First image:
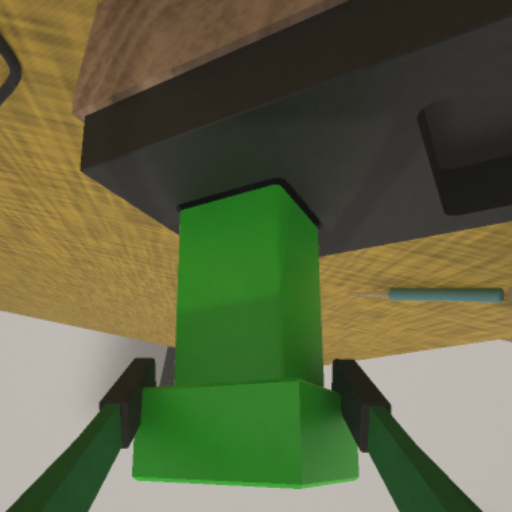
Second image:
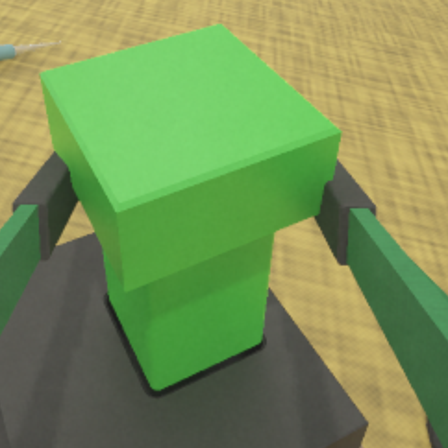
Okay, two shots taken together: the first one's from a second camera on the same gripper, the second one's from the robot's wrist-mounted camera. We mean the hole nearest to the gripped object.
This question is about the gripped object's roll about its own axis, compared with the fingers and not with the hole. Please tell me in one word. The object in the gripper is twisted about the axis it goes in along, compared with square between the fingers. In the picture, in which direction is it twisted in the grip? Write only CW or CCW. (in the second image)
CCW

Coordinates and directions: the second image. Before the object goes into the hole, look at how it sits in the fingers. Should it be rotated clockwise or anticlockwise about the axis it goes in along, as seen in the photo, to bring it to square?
It should be rotated clockwise.

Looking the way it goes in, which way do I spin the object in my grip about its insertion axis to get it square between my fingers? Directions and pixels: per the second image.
Clockwise
